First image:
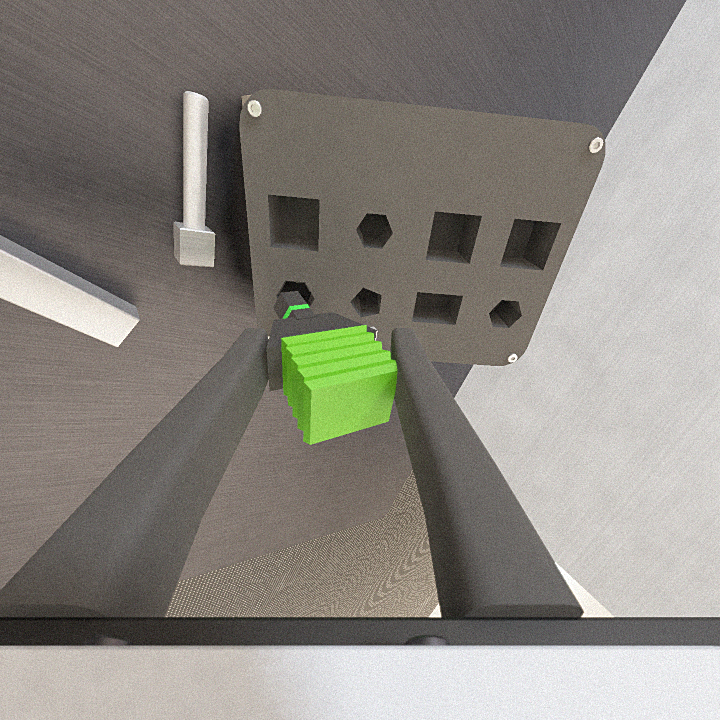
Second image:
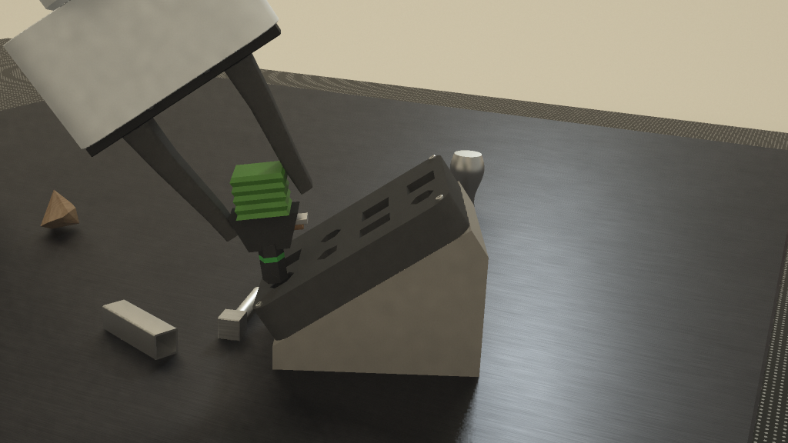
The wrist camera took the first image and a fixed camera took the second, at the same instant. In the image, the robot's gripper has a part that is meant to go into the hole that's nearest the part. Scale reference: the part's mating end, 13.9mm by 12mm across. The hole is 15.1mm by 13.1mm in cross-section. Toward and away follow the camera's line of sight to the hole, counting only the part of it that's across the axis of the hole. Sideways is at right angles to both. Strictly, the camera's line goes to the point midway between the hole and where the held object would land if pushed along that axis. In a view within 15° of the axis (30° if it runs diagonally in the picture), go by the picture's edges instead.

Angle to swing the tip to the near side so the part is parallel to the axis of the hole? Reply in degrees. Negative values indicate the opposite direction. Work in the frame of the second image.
12
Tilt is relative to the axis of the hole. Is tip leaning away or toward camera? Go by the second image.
away
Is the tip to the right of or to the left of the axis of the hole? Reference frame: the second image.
Left
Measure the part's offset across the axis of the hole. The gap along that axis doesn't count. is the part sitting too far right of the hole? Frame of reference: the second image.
no
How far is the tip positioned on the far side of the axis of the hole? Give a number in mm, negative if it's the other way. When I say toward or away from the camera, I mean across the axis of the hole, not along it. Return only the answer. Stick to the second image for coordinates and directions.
-1.3
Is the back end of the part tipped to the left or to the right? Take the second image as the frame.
right
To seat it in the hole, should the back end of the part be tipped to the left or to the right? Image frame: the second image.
left
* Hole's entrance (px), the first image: x=295, y=297
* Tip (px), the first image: x=289, y=304
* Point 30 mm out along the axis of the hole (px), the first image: x=281, y=330
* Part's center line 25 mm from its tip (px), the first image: x=308, y=335
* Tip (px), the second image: x=275, y=279
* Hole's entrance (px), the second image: x=282, y=280
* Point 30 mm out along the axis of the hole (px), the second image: x=251, y=236
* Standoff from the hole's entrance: 3.0 mm
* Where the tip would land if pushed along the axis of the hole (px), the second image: x=278, y=283
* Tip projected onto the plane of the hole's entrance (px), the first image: x=290, y=301
